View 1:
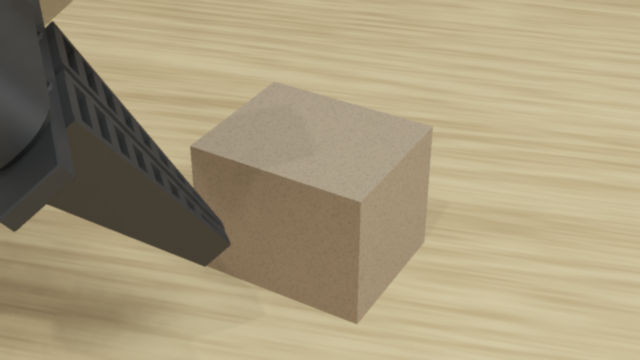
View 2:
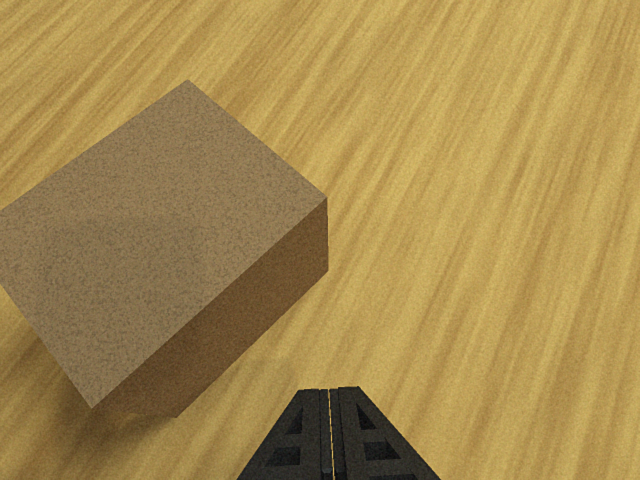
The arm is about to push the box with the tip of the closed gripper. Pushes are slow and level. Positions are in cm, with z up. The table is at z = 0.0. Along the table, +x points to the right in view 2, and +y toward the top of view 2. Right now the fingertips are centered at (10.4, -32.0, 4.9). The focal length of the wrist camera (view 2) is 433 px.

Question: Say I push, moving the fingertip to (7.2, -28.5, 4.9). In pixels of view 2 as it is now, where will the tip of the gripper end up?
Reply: (210, 272)

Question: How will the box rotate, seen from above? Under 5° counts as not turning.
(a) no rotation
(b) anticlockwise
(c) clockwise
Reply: a
